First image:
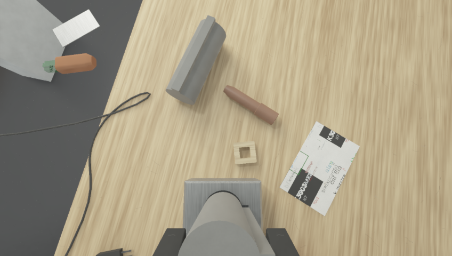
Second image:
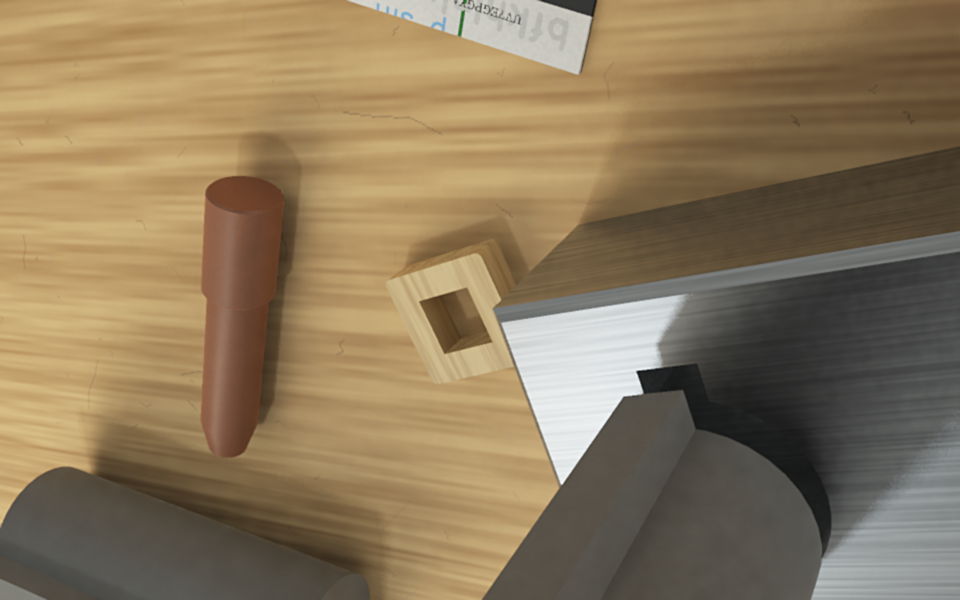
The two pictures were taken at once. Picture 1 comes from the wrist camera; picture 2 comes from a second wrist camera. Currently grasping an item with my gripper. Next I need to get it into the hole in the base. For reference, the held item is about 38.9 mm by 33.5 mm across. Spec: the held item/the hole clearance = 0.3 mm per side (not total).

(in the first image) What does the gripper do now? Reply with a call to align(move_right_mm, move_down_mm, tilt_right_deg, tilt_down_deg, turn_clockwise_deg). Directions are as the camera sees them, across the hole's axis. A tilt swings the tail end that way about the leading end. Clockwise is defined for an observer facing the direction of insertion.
align(0.1, -0.3, 0, 0, 0)
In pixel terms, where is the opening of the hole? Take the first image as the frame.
[223, 210]
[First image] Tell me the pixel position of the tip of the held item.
[222, 212]
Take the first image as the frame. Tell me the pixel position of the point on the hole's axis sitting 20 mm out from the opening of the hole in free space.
[222, 216]
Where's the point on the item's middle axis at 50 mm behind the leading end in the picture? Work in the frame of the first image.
[221, 233]
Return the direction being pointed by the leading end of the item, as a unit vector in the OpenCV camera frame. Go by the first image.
[0.00, 0.19, 0.98]
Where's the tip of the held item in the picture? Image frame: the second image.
[698, 530]
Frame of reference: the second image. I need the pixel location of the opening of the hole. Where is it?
[710, 502]
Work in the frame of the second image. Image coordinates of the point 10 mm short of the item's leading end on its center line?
[677, 575]
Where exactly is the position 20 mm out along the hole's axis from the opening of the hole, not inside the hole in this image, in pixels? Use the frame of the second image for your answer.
[668, 589]
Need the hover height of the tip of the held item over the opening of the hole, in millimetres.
6.9 mm
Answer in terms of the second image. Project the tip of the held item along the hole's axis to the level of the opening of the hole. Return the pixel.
[712, 502]
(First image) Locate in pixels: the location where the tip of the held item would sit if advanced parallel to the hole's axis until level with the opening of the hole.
[222, 211]
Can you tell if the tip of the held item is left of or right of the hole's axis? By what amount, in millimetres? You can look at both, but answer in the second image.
Right, 0.3 mm
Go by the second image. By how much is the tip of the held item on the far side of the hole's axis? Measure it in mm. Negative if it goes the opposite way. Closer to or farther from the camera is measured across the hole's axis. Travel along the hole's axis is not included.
-0.1
